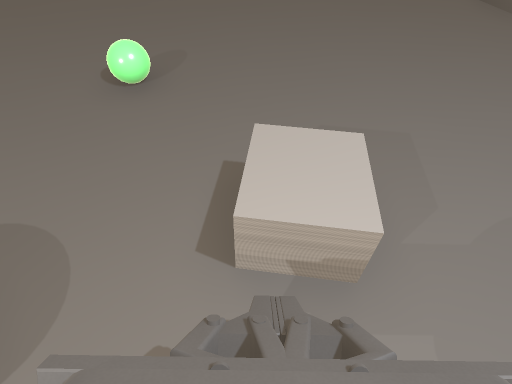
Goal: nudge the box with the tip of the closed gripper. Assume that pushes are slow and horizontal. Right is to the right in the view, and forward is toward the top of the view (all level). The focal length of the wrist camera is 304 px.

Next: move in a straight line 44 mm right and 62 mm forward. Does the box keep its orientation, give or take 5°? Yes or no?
No

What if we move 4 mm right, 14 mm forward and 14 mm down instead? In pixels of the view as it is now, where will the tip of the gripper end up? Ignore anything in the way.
[279, 292]

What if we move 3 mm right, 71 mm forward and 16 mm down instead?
[272, 206]
